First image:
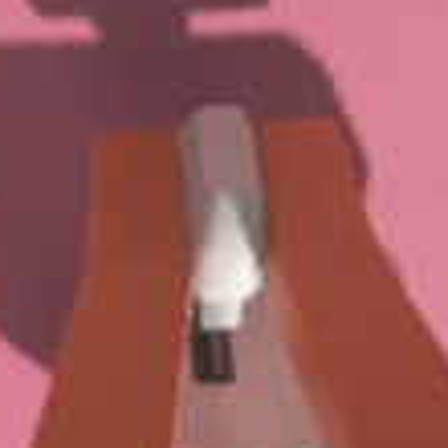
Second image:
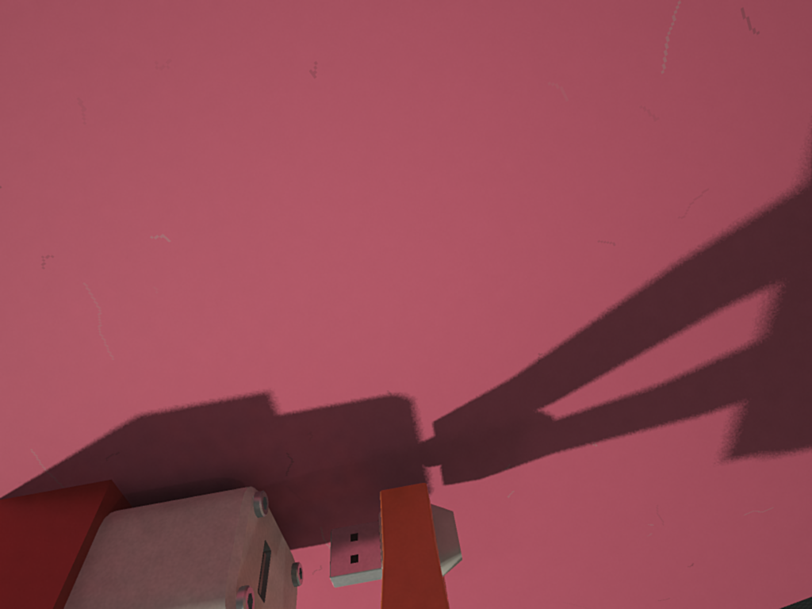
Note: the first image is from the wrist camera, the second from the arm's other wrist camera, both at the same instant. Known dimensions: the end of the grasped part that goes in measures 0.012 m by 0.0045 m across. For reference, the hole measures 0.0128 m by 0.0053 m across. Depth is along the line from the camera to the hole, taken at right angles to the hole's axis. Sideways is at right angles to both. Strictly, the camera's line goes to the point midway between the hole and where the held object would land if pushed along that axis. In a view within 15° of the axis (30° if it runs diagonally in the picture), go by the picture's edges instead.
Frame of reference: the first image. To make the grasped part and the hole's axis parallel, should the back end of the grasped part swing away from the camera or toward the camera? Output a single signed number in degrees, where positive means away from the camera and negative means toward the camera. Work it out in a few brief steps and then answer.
If it were straight, the grasped part would be seen about 28° from end-on
It's seen about 28° from end-on
Its back end leans 28 - 28 = 0°
Answer: 0
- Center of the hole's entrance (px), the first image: (210, 341)
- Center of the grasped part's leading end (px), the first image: (214, 284)
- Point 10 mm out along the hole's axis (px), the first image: (213, 307)
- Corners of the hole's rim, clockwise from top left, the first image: (184, 300), (225, 297), (236, 383), (194, 386)
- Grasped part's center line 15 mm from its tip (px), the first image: (219, 222)
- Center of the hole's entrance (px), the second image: (264, 570)
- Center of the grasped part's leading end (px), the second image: (332, 557)
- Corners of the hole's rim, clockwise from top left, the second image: (264, 538), (271, 550), (264, 604), (257, 592)
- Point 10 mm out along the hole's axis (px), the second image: (306, 562)
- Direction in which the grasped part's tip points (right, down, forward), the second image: [-0.98, 0.18, 0.01]
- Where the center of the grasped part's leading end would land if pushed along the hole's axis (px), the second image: (264, 569)
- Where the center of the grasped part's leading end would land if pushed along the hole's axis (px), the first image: (209, 340)
